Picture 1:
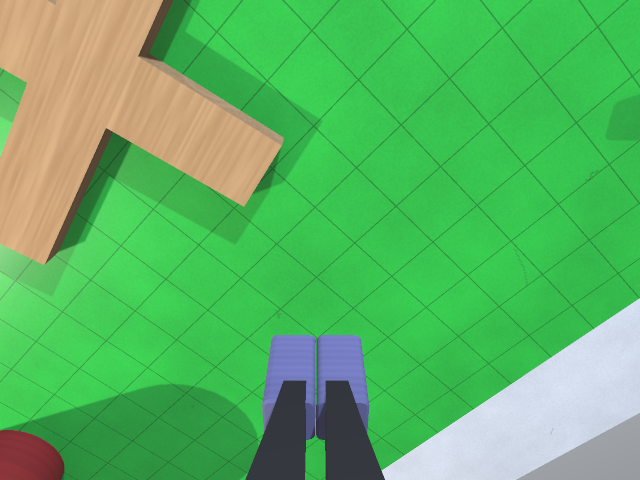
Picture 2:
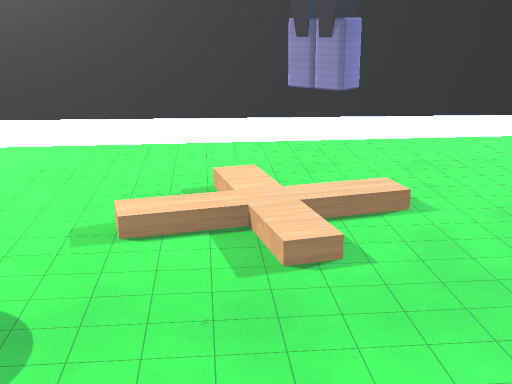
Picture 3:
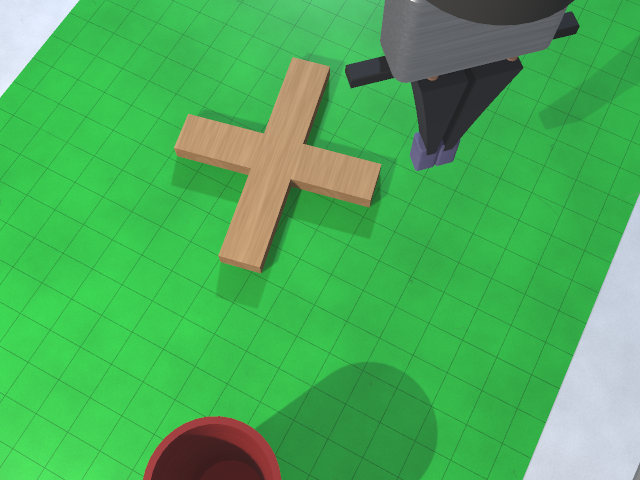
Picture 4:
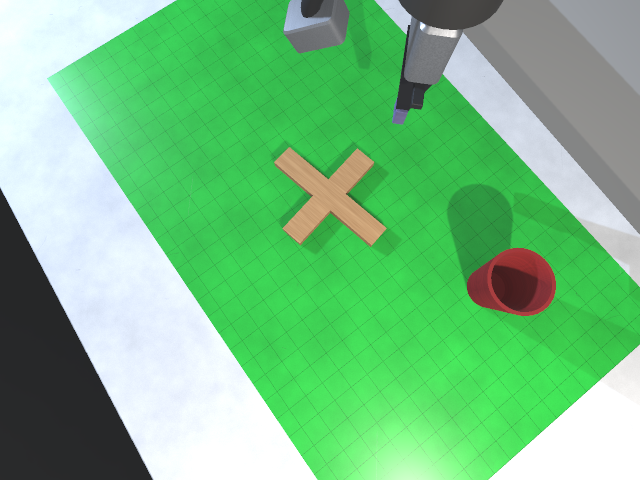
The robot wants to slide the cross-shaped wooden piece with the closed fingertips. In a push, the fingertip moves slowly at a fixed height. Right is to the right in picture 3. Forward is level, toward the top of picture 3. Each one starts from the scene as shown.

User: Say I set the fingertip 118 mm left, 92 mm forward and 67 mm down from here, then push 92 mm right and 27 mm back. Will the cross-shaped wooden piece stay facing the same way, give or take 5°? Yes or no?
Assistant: No

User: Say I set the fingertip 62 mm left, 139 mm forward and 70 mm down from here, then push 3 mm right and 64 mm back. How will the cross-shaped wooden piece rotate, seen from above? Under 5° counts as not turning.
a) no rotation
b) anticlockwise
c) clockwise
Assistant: c

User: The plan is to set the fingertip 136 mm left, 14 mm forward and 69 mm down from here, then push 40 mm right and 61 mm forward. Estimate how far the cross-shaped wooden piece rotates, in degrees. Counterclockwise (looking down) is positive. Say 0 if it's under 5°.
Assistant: -42
